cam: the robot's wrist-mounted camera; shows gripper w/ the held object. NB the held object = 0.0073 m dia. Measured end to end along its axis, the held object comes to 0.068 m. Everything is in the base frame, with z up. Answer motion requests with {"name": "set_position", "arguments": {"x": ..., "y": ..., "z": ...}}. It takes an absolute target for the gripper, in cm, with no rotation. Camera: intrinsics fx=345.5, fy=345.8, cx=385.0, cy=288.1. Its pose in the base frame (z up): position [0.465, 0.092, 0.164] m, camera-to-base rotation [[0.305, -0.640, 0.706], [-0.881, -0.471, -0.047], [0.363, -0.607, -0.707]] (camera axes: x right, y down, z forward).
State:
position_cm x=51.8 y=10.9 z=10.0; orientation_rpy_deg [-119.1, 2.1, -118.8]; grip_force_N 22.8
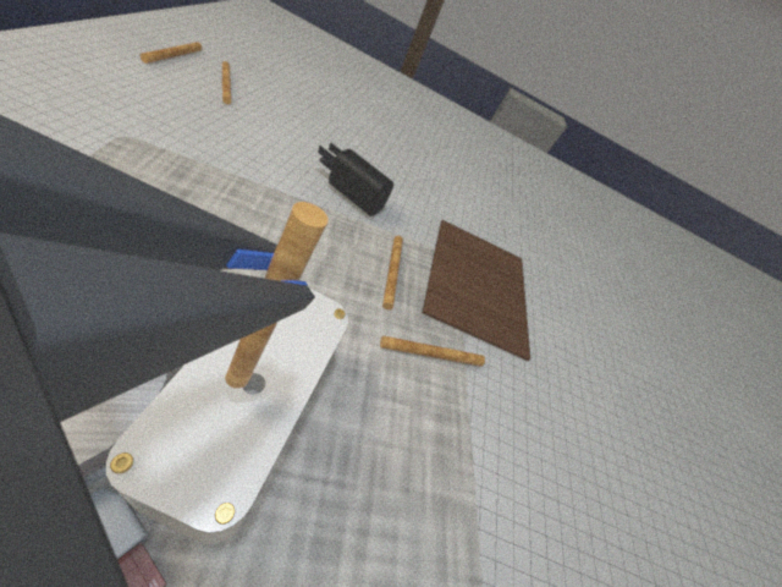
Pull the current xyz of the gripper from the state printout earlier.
x=51.8 y=10.9 z=10.0
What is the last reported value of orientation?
[-119.1, 2.1, -118.8]
